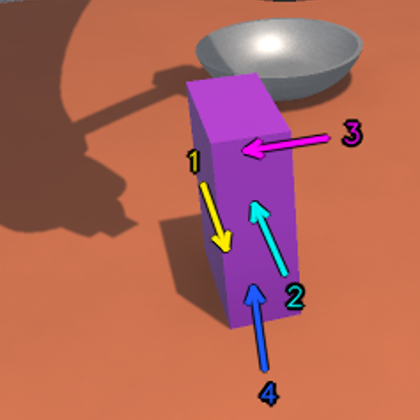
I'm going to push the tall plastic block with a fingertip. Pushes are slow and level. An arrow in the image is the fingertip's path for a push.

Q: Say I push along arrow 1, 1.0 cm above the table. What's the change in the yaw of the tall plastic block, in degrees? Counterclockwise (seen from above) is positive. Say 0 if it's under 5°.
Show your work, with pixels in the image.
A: The push goes from (203, 184) to (226, 248).
In the image, it goes mostly down.
The center of mass is at (243, 198). Projected to the push's height, it's at (249, 261).
The push's line passes left of the center of mass.
Pushing down, left of the center of mass, turns it counterclockwise.
Answer: 11
